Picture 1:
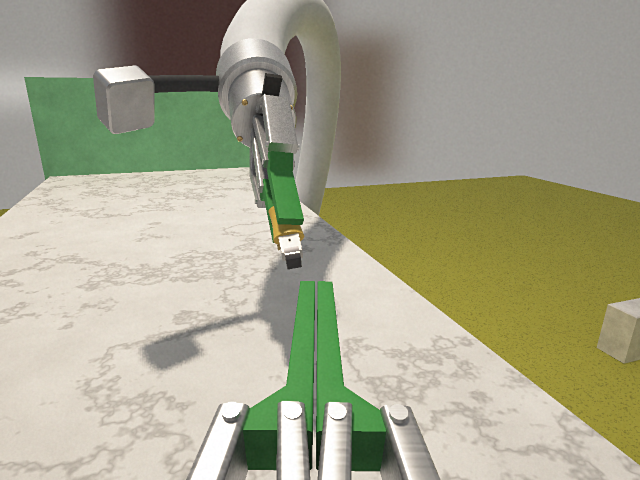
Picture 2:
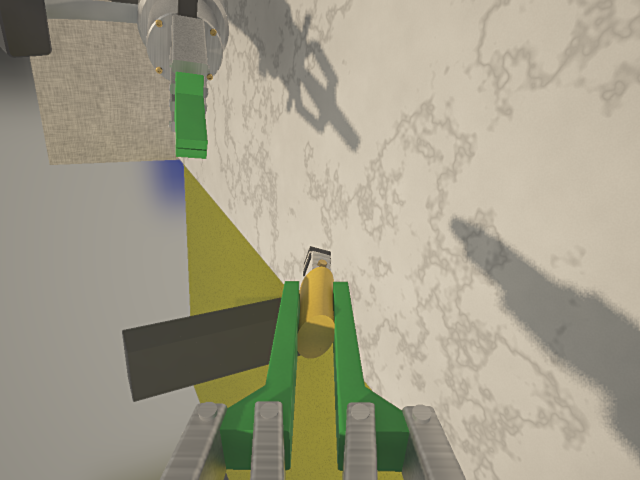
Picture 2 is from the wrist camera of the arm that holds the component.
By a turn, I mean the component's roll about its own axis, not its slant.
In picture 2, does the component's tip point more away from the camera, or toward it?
away
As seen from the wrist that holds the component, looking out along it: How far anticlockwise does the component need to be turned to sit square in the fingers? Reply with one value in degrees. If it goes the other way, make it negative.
17
